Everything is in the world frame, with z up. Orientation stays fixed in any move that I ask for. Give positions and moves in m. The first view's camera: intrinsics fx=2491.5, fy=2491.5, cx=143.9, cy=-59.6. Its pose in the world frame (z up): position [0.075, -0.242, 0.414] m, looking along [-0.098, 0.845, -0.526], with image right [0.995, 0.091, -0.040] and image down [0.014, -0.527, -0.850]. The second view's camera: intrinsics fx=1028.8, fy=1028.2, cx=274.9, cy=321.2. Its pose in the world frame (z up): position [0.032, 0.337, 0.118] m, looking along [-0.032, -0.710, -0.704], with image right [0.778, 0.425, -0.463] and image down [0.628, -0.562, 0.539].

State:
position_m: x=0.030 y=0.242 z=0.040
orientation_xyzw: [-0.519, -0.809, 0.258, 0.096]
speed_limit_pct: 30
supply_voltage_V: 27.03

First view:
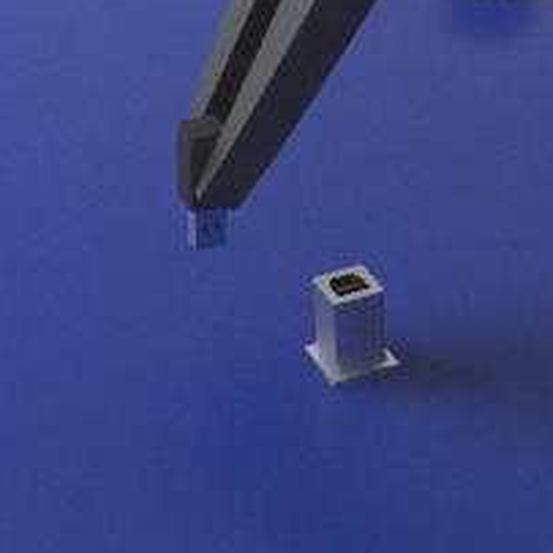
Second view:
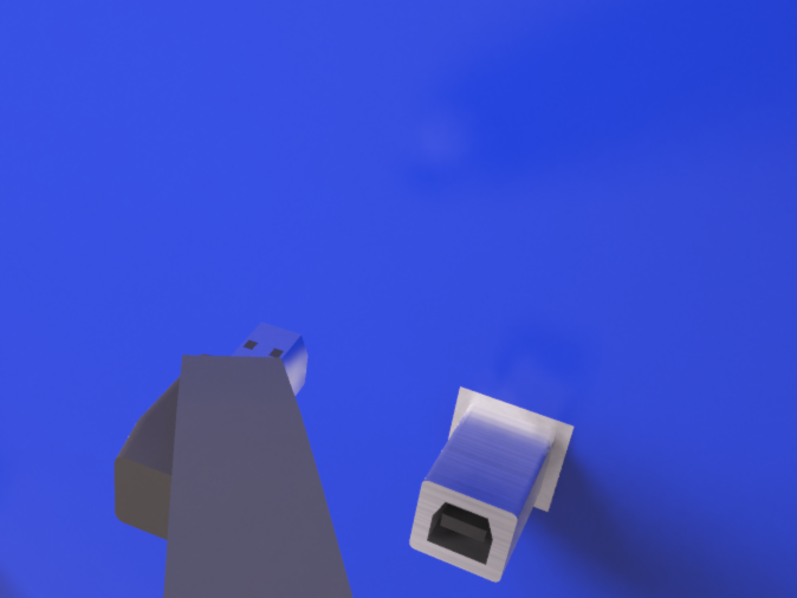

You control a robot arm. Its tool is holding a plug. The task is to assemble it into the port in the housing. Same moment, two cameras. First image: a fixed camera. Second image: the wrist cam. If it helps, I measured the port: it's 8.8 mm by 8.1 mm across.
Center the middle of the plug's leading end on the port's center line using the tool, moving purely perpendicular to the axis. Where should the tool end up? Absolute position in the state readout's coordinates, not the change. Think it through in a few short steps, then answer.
Now at x=0.030 y=0.242 z=0.040
Move by x=0.035 y=-0.009 z=0.003
x: 0.030 + 0.035 = 0.065
y: 0.242 - 0.009 = 0.233
z: 0.040 + 0.003 = 0.043
=> x=0.065 y=0.233 z=0.043
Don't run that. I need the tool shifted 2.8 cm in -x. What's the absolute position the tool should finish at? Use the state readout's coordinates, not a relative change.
x=0.002 y=0.242 z=0.040
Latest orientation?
[-0.519, -0.809, 0.258, 0.096]
